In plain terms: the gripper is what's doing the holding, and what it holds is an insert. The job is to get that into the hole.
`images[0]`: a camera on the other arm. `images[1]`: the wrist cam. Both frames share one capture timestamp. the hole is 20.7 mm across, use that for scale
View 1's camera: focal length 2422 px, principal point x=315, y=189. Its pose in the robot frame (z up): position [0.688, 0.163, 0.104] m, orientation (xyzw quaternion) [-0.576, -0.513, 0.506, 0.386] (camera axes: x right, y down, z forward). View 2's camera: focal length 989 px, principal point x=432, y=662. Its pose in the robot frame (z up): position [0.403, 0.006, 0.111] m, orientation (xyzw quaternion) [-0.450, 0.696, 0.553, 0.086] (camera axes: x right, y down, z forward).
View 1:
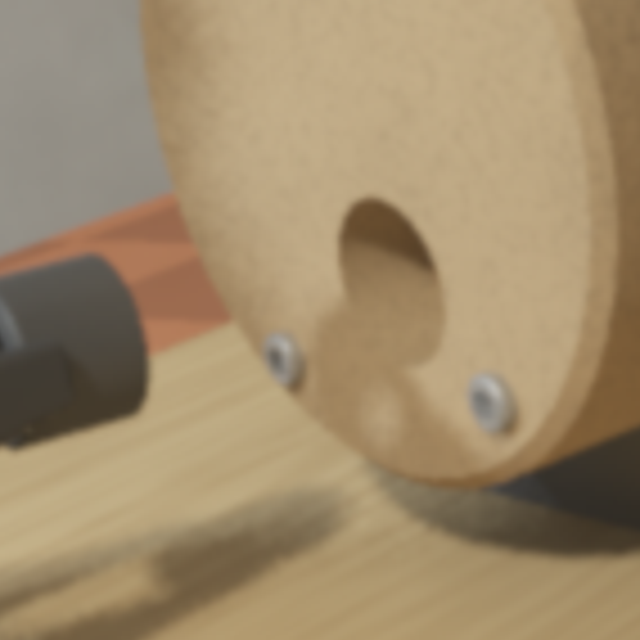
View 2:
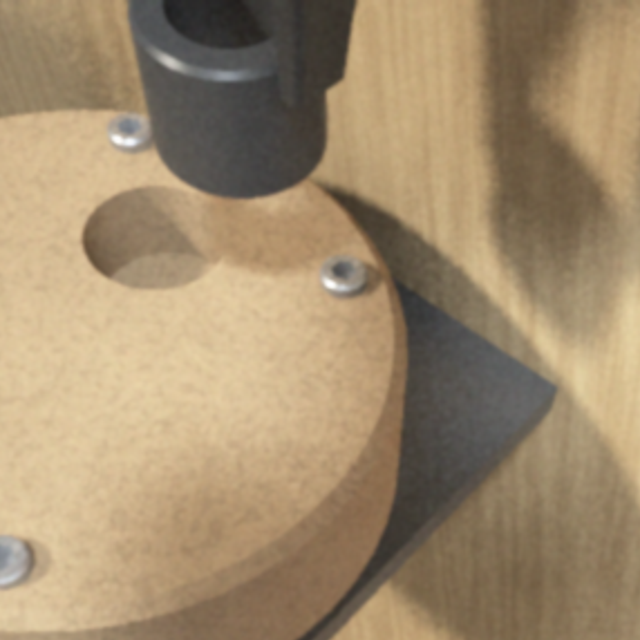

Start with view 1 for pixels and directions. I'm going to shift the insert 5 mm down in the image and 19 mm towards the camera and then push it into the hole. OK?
Not yet. Swing the insert's back end 3° down in the image, pivoting on its leading end. Then make that move, and push it straight in.
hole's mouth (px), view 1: x=390, y=282
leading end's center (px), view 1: x=108, y=335
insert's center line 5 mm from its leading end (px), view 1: x=70, y=346
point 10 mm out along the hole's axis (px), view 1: x=319, y=307
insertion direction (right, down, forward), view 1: [0.81, -0.26, 0.52]
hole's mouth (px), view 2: x=155, y=236
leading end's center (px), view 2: x=241, y=133
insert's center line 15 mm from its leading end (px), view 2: x=226, y=7
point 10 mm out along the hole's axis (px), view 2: x=143, y=177
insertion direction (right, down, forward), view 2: [-0.08, 0.41, 0.91]
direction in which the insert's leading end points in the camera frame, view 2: [-0.08, 0.36, 0.93]
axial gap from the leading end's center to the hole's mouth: 27 mm
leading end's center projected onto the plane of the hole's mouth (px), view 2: x=258, y=305
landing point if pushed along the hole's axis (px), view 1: x=297, y=271
